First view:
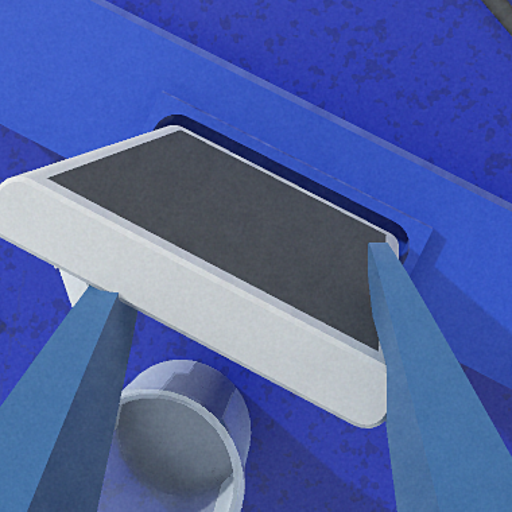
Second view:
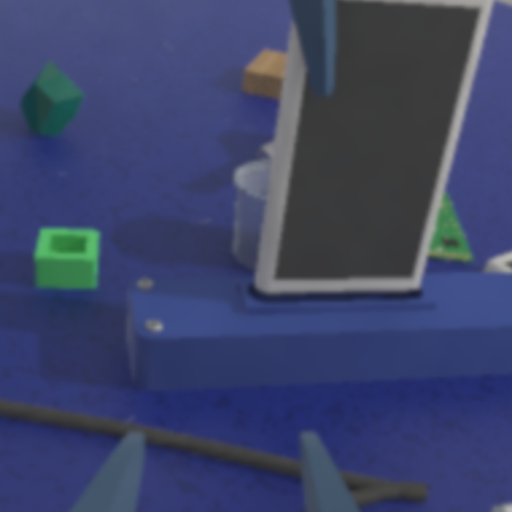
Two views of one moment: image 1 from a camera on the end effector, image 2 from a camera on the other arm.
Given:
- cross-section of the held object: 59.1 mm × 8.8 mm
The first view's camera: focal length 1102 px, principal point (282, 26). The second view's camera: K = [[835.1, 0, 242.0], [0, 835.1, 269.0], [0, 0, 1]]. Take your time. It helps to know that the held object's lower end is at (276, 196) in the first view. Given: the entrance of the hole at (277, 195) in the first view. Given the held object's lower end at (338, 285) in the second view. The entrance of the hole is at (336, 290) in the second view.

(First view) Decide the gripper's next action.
It's lined up and straight, so slide it straight in.

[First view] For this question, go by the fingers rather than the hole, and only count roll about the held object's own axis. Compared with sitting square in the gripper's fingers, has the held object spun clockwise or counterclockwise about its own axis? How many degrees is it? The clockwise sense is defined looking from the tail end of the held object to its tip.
clockwise, 26.3 degrees
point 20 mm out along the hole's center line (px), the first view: (266, 207)
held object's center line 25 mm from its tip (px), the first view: (262, 213)
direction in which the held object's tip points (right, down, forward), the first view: [0.10, 0.02, 0.99]
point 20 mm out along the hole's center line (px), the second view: (347, 240)
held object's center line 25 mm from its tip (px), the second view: (350, 221)
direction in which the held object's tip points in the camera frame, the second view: [-0.11, 0.85, 0.51]
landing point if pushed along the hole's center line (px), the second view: (337, 290)
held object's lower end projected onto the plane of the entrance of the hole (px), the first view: (277, 195)

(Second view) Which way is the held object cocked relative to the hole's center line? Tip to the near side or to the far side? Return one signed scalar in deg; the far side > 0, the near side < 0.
-0.2

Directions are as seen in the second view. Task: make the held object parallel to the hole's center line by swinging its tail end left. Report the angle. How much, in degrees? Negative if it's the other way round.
-0.1

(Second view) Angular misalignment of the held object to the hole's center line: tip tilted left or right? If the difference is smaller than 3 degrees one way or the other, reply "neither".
neither
